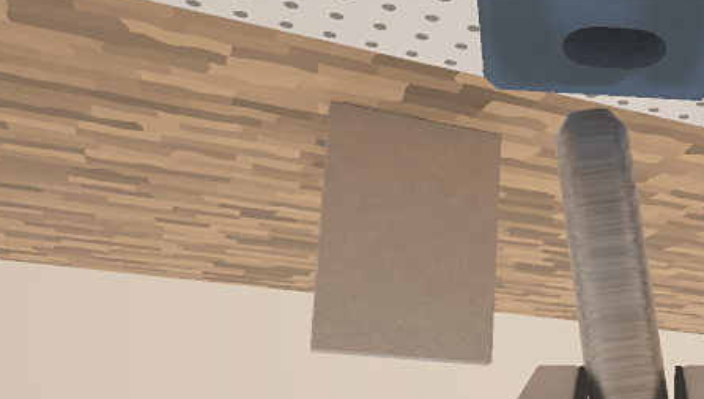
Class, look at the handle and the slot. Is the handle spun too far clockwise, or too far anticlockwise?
anticlockwise

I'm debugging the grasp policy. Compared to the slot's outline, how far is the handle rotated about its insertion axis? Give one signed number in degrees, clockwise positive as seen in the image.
-7°

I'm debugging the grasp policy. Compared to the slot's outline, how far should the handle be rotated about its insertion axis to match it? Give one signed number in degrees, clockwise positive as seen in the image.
7°

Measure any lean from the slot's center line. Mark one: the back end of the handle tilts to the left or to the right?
right

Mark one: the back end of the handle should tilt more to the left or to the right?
left

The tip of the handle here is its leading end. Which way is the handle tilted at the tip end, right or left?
Left

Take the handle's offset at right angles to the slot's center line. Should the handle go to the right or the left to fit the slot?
It should go to the right.

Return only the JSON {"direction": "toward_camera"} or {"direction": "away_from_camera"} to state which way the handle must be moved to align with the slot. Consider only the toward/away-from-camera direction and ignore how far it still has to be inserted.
{"direction": "toward_camera"}
